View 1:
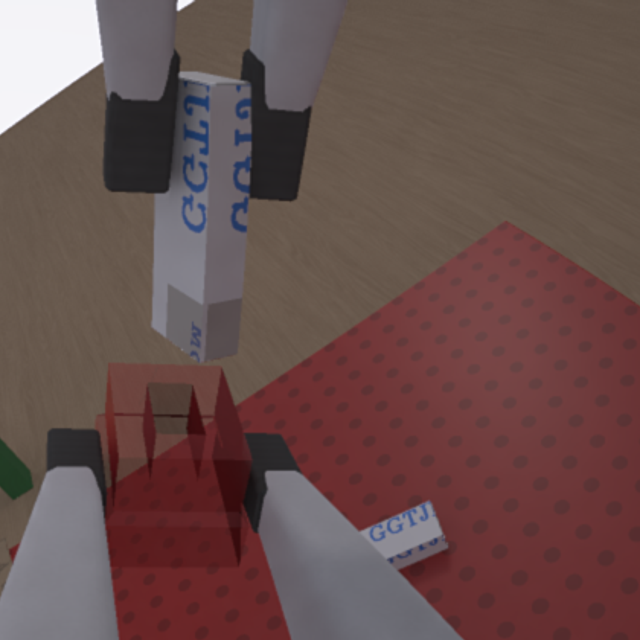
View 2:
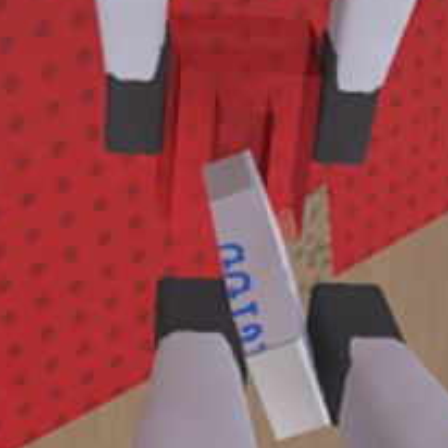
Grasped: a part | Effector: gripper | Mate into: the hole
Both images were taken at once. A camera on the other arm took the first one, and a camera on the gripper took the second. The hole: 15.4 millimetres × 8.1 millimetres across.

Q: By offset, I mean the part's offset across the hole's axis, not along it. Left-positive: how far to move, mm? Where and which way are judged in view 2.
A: -2 mm
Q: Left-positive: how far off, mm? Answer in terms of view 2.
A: 2 mm
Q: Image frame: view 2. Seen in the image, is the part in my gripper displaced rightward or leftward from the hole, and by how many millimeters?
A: Leftward, 2 mm
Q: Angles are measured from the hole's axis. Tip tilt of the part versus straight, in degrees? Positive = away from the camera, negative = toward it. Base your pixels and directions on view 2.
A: -5°
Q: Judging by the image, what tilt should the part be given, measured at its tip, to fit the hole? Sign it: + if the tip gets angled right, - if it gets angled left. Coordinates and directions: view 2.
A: 2°
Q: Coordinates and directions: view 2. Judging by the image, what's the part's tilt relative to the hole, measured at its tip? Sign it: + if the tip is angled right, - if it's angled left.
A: -2°
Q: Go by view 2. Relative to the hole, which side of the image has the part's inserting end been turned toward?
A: Left
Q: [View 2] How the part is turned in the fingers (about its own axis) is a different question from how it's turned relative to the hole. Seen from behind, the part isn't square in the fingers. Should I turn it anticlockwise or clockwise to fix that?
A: clockwise
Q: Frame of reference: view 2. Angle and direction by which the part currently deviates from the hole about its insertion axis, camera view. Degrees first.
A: 24° counterclockwise
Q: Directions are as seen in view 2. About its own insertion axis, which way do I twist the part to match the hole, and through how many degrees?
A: Clockwise, through 24 degrees.
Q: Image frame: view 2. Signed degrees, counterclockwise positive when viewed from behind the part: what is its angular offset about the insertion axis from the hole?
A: +24
